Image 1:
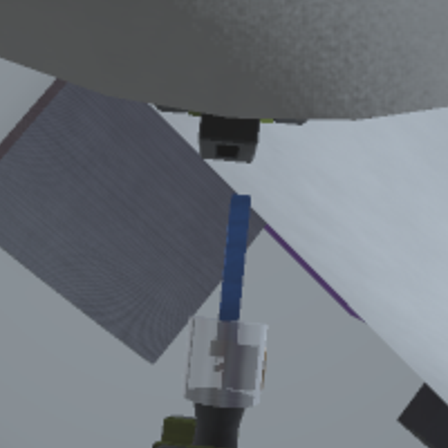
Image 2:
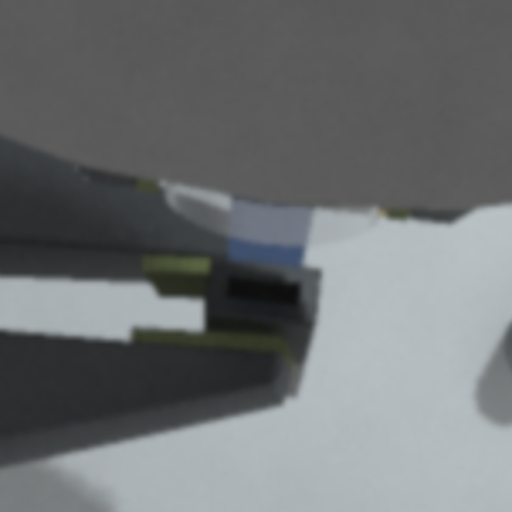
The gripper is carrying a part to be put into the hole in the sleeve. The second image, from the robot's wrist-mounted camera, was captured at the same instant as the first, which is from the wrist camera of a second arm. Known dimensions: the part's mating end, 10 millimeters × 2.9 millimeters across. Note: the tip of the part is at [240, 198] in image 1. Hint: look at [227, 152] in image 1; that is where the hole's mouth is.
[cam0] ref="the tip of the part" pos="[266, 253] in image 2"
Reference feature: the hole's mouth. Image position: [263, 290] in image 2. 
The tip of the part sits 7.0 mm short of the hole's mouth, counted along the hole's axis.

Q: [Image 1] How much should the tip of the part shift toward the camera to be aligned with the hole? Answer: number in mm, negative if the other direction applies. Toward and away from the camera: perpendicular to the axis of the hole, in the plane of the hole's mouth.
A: 0
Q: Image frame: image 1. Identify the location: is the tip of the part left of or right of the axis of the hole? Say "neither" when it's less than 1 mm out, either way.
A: right
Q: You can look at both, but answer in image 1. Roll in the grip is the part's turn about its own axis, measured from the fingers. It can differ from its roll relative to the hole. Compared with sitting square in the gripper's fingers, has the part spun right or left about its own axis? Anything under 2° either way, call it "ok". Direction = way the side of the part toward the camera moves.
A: ok
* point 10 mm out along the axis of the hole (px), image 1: [220, 216]
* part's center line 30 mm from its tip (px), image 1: [220, 395]
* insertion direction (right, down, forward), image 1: [0.10, -0.97, 0.21]
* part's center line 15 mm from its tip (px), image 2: [271, 210]
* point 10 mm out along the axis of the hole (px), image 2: [266, 265]
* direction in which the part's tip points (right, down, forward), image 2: [-0.02, 0.36, 0.93]
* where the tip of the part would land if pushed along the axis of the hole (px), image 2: [264, 271]
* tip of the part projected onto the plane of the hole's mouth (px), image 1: [244, 153]
